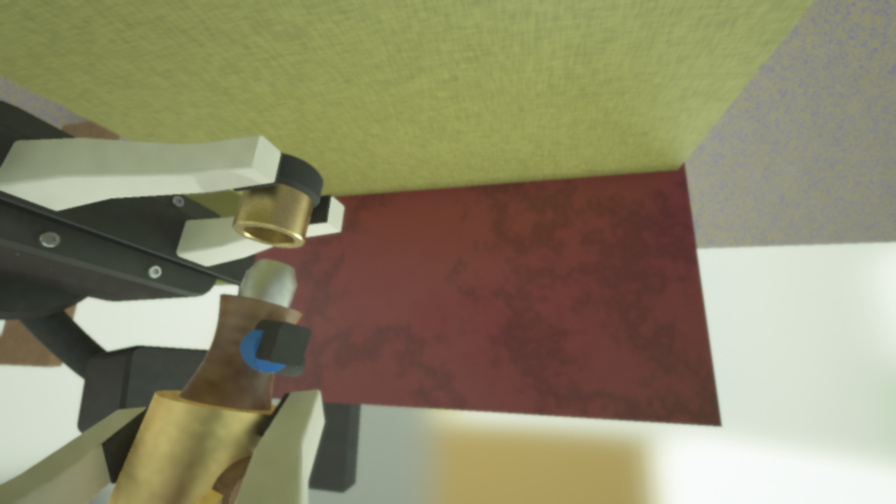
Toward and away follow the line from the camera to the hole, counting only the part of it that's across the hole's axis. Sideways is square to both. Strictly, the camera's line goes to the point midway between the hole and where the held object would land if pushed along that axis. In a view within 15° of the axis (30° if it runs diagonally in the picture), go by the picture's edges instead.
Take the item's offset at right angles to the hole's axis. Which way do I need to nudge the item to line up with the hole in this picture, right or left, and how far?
Left, 4.3 mm
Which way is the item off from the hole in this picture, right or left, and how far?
Right, 4.3 mm
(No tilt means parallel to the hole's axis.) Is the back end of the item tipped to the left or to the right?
left
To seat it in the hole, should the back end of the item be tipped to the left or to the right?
right
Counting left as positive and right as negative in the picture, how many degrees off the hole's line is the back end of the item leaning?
5°
